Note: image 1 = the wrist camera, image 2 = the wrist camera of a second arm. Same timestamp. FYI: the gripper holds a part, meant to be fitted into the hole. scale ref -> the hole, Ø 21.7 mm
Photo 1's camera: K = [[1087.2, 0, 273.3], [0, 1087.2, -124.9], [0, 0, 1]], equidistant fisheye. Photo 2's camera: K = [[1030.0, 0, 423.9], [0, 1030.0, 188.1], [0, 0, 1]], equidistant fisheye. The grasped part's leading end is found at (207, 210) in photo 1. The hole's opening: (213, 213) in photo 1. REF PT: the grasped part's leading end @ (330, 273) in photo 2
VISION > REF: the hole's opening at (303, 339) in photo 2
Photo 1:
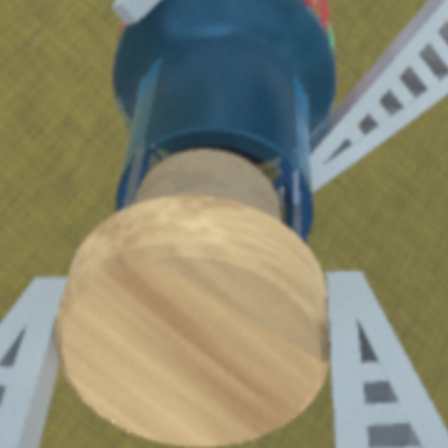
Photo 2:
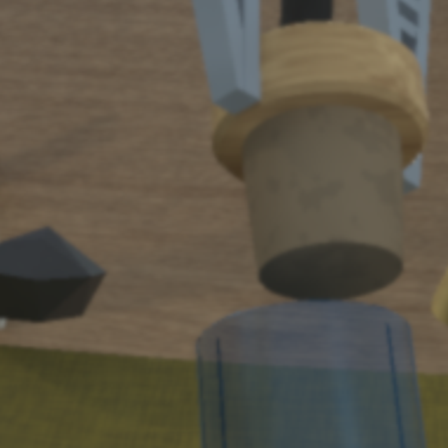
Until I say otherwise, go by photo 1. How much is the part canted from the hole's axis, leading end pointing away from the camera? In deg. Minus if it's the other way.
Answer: 0

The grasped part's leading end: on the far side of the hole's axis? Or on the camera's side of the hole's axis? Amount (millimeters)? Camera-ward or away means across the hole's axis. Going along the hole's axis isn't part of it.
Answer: 5.2 mm to the camera's side

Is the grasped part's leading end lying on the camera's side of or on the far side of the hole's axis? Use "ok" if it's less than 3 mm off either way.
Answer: Camera's side
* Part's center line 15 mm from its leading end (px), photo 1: (199, 281)
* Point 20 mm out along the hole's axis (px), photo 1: (207, 304)
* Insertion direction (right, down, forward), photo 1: [-0.01, -0.27, 0.96]
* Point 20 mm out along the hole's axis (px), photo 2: (292, 197)
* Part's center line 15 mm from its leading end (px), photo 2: (322, 169)
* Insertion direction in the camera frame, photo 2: [0.12, 0.88, -0.46]
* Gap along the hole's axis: 7.2 mm
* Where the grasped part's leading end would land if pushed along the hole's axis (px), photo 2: (336, 327)
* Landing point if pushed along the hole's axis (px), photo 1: (209, 181)
